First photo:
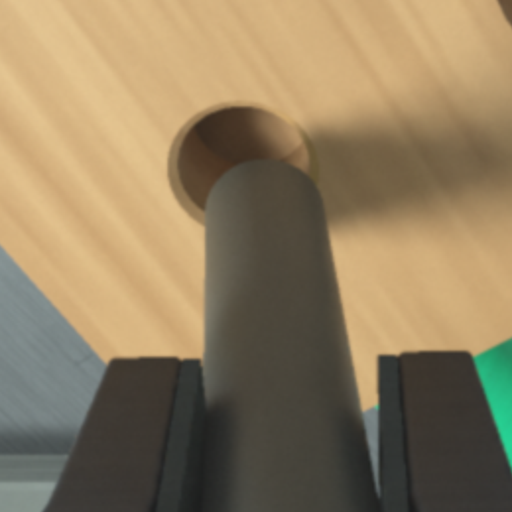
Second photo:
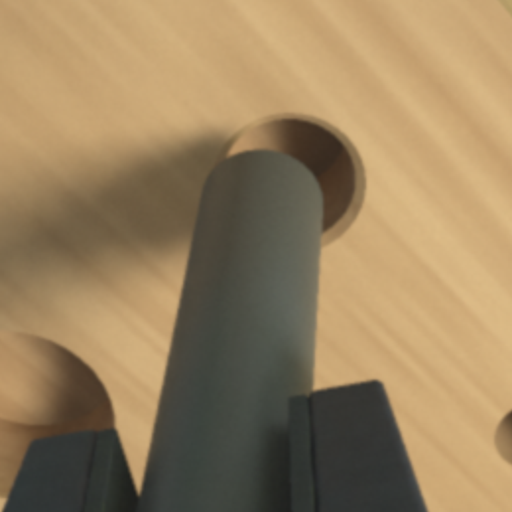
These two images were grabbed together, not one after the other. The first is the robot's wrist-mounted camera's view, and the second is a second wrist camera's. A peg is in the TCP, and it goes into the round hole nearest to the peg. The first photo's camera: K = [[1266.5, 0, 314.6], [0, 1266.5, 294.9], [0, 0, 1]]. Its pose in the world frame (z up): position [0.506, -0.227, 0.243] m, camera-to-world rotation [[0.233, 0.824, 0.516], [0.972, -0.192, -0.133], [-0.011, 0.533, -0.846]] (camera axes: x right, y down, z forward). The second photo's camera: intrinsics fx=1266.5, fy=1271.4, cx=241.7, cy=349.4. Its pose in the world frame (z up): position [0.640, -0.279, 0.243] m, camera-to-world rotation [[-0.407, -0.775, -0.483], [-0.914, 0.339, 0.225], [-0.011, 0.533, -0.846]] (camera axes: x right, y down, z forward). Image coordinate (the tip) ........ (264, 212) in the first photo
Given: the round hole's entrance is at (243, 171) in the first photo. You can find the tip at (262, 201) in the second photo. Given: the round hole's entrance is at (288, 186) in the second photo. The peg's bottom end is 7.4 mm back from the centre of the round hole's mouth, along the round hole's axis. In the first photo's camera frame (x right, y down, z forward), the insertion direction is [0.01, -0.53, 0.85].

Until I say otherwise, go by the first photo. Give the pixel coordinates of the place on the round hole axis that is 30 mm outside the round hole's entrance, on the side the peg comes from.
(227, 294)
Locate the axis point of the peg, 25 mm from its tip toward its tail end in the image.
(272, 307)
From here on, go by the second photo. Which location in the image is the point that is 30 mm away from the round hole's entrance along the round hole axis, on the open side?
(294, 305)
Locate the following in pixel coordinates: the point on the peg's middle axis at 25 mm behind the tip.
(246, 321)
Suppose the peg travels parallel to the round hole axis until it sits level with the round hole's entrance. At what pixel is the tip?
(261, 176)
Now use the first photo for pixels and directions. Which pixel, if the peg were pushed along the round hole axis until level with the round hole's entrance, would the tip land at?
(267, 185)
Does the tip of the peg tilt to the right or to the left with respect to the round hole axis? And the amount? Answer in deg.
Left, 4 degrees
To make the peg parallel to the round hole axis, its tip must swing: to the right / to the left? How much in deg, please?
Right, 4 degrees
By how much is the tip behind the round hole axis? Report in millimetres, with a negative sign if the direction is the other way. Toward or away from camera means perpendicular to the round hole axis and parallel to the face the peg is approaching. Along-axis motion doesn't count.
1.6
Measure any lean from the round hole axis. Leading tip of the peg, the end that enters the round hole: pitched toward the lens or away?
Away
